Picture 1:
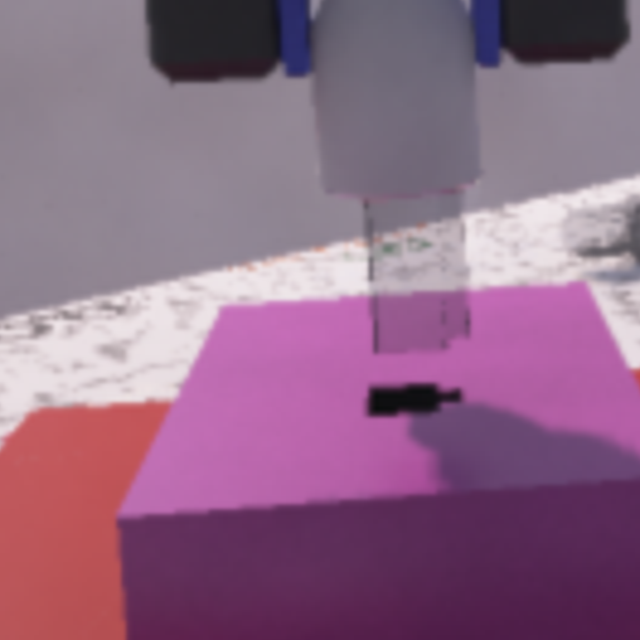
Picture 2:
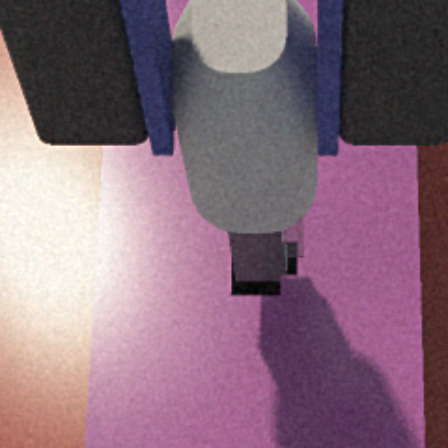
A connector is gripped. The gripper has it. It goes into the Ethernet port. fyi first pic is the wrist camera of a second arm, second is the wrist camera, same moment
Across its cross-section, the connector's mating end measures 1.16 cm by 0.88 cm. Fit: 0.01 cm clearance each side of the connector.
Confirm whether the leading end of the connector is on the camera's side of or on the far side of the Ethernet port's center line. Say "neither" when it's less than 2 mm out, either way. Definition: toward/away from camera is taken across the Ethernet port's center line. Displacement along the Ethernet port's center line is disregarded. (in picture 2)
Camera's side
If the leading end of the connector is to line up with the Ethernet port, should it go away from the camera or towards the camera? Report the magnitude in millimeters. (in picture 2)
Away, 2.6 mm
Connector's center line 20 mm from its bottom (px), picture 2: [250, 133]
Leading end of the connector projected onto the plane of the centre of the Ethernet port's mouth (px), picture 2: [264, 273]
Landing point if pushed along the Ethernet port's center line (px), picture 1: [415, 405]
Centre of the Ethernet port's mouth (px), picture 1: [403, 399]
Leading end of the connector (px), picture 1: [410, 334]
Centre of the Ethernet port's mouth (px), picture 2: [256, 258]
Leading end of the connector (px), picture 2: [261, 240]
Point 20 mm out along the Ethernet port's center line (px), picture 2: [245, 147]
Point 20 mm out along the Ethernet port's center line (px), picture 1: [390, 191]
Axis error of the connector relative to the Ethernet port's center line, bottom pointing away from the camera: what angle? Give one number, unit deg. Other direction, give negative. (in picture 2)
5
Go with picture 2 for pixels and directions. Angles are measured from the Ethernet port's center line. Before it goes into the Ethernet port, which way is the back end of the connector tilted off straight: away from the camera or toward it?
The back end is tilted 5° toward the camera.
